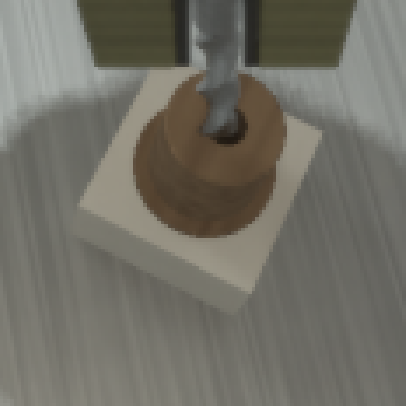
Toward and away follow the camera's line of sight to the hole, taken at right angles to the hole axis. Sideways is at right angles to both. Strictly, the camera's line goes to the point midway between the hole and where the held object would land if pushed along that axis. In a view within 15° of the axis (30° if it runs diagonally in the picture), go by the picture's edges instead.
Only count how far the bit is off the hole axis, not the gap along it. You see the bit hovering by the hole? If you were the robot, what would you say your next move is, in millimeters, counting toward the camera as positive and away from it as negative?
-2.4 mm
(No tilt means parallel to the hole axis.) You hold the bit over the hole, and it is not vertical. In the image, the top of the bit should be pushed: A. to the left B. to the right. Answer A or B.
B
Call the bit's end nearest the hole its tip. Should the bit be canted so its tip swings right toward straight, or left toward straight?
Left
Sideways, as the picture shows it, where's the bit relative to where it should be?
Too far left
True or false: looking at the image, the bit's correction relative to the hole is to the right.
True
